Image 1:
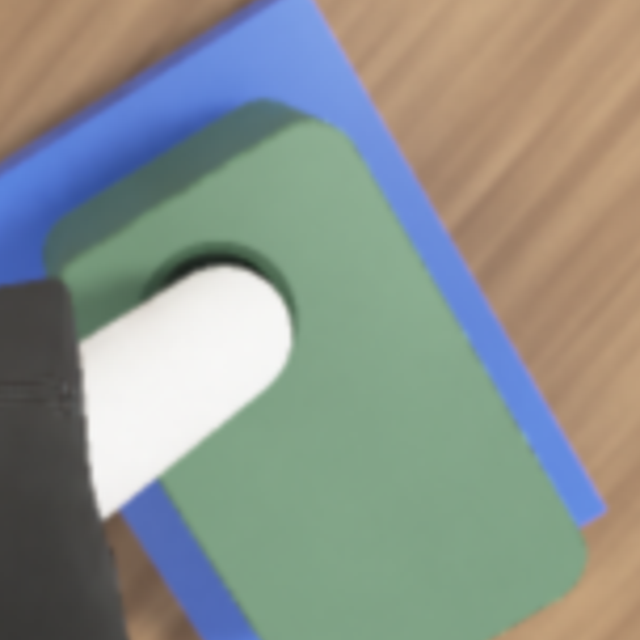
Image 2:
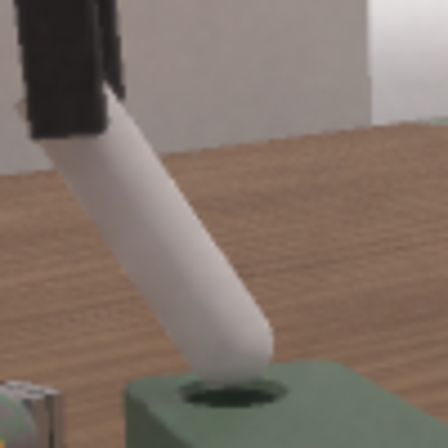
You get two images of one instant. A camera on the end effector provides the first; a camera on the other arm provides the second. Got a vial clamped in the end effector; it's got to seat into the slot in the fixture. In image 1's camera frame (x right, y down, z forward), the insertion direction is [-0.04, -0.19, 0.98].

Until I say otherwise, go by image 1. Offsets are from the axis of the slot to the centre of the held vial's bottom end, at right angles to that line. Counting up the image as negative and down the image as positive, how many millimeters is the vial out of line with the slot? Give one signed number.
-0.9 mm
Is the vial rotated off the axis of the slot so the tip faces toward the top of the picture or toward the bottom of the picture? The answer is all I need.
Up
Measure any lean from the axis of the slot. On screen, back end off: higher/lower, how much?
Lower, 5°
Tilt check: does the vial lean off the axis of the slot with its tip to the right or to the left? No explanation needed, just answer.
Right
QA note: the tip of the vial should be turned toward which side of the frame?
Left
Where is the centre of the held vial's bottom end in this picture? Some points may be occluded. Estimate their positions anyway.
[248, 316]
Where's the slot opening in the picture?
[216, 321]
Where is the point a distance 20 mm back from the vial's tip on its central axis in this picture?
[165, 375]
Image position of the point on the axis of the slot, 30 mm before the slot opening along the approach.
[265, 394]
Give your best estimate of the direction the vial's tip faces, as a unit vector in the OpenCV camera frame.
[0.49, -0.26, 0.83]
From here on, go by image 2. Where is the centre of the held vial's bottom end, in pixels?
[252, 379]
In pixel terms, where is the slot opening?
[231, 391]
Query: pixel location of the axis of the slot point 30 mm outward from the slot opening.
[224, 190]
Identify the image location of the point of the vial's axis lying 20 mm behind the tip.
[176, 266]
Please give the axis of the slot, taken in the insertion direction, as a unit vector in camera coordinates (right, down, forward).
[0.05, 0.99, 0.11]
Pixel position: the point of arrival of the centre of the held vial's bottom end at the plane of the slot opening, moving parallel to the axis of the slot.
[253, 391]
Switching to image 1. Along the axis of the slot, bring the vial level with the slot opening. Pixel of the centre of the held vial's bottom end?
[245, 312]
